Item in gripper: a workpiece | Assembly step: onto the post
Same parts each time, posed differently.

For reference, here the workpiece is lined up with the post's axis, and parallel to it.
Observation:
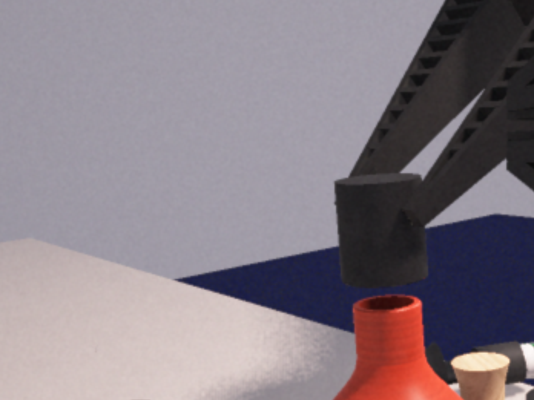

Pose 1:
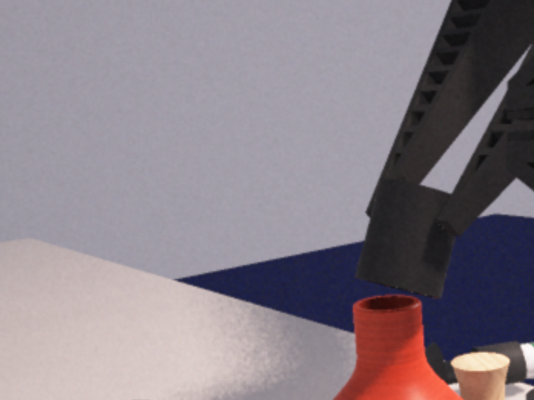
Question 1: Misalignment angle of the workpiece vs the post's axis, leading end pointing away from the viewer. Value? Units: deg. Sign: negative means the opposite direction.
-13.7
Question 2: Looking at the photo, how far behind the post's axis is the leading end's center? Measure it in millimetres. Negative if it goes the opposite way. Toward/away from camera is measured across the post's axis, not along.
-4.2
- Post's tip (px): (386, 302)
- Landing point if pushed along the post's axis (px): (398, 305)

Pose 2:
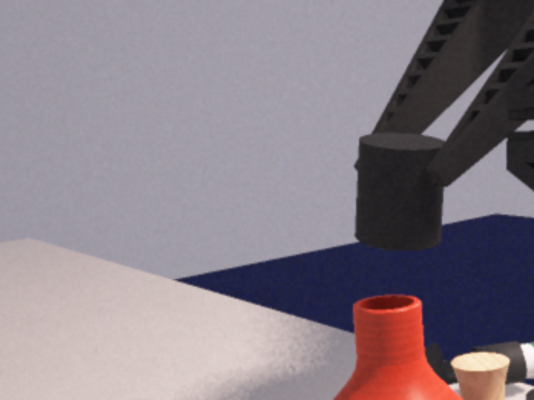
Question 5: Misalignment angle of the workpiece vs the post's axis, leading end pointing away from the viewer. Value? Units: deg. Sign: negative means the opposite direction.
+7.1
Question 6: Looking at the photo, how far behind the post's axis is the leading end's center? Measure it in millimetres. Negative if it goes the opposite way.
+3.7
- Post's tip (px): (386, 302)
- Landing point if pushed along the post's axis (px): (402, 299)

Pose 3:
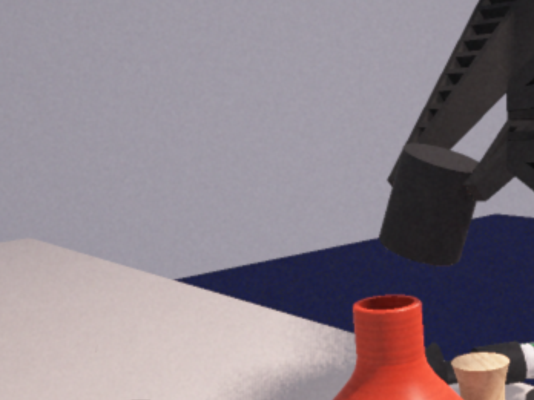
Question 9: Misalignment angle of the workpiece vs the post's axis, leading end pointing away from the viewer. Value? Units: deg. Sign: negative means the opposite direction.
+9.3
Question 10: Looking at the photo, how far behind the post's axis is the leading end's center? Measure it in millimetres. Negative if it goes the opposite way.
+11.1
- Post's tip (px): (386, 302)
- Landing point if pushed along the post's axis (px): (422, 292)

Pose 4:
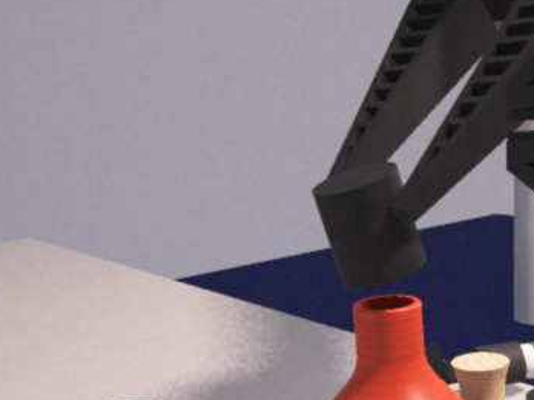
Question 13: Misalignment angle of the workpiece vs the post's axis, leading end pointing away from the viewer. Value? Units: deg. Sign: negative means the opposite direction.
+8.0
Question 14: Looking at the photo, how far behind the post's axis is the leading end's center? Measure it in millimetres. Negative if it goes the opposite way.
+0.1
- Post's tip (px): (386, 302)
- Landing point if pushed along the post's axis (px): (386, 302)

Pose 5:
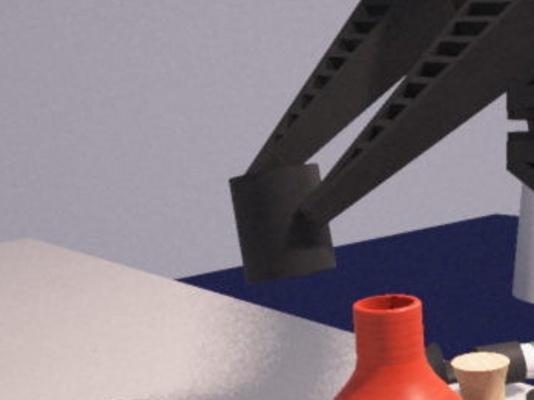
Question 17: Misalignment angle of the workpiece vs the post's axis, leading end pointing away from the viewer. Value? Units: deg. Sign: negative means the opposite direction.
-8.5
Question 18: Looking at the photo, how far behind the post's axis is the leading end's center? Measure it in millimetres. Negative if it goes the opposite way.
-12.1
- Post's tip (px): (386, 302)
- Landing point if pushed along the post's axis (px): (295, 320)

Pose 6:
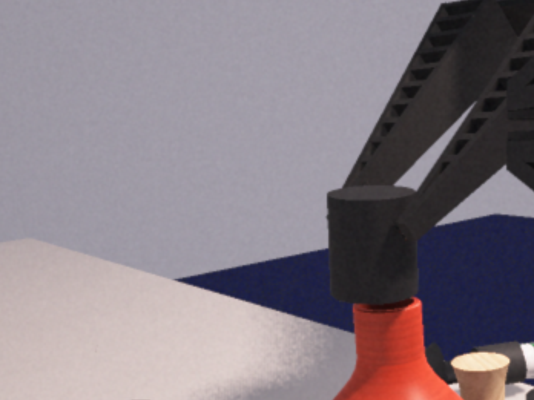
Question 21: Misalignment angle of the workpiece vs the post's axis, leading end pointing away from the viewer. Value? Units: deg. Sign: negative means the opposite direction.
+2.6
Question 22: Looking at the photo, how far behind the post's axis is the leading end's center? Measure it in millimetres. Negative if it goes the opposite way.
-3.1
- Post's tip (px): (386, 302)
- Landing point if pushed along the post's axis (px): (375, 306)

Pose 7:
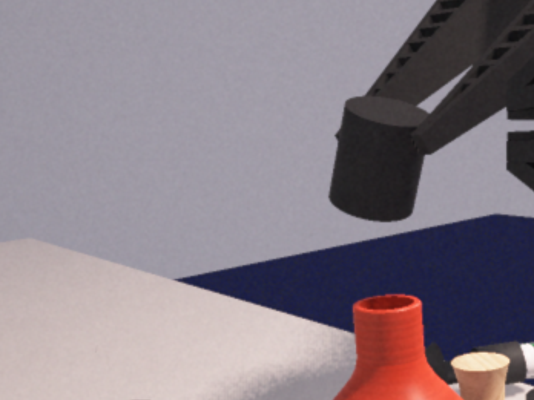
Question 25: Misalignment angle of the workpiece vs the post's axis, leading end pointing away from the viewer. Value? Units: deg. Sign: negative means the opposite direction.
+16.1
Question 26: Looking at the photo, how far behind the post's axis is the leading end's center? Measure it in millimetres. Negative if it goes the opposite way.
+5.2
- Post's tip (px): (386, 302)
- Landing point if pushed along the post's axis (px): (377, 299)
